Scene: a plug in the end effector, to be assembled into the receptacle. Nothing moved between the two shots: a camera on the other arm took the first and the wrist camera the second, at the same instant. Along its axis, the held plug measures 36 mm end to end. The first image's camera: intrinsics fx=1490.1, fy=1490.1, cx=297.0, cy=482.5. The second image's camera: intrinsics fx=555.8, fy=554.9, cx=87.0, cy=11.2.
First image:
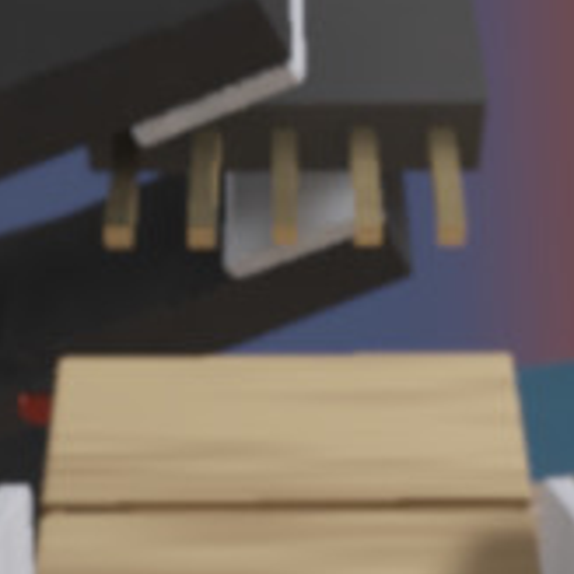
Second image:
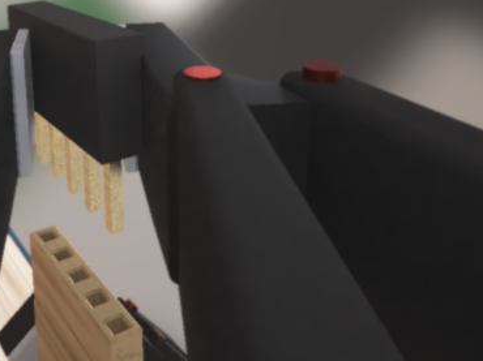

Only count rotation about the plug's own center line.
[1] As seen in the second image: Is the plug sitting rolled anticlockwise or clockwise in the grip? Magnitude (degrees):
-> 25.2 degrees anticlockwise

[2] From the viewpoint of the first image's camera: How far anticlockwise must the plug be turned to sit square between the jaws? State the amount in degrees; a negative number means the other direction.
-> 25.2

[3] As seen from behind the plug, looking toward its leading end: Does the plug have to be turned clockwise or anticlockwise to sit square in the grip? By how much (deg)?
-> 25.2 degrees clockwise
